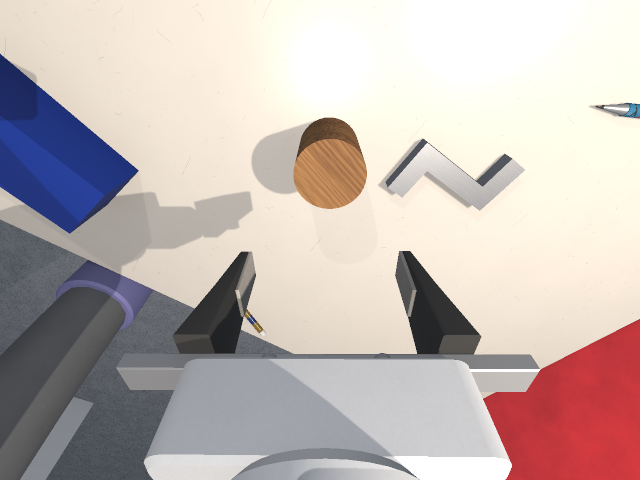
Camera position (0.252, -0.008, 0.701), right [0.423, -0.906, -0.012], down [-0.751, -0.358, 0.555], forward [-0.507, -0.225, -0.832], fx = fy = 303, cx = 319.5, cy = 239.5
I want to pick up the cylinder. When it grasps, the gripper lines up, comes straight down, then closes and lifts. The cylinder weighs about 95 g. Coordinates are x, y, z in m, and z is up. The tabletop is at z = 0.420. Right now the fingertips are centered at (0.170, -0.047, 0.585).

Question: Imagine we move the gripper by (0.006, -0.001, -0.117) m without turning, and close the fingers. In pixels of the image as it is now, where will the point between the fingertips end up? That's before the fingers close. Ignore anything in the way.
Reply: (329, 167)

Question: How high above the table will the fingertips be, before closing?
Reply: 0.048 m

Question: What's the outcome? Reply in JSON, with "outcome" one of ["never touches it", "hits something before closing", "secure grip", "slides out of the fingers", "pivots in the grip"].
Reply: {"outcome": "secure grip"}

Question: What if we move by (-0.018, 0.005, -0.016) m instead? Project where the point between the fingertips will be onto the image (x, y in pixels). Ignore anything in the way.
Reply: (301, 266)

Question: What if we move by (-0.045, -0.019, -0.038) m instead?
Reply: (321, 285)

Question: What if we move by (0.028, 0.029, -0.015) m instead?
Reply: (293, 178)

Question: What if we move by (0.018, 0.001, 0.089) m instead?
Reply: (359, 461)
